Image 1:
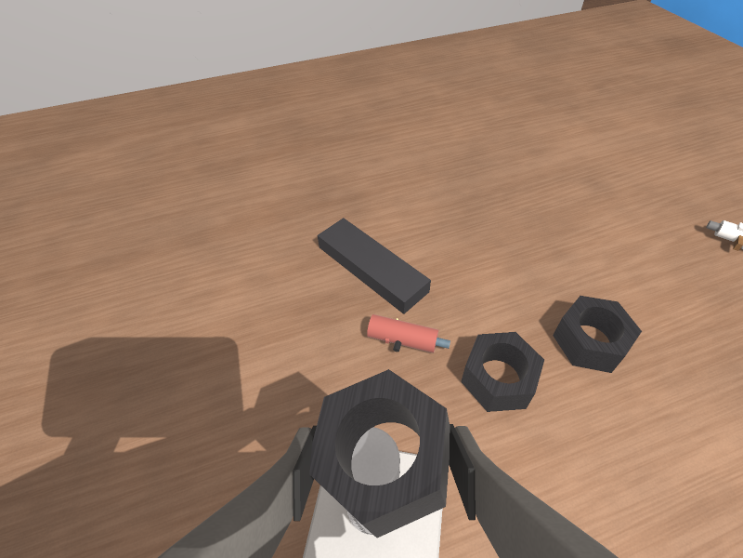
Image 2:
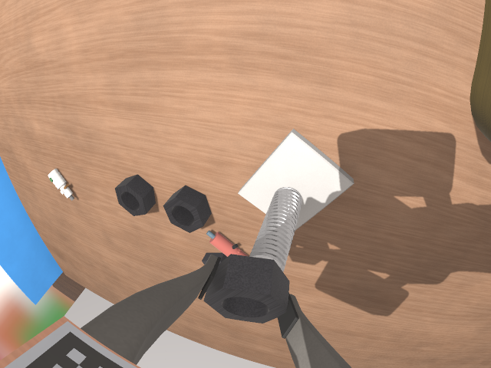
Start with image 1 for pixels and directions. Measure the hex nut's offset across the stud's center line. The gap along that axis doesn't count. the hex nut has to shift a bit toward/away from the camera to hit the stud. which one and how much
away, 4.1 mm

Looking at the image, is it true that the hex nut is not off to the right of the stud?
No

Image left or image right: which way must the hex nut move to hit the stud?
Image left

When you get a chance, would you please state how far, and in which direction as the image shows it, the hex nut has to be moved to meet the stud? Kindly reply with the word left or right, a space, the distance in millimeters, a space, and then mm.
left 6.1 mm

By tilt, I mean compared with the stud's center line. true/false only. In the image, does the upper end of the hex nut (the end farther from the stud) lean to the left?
true
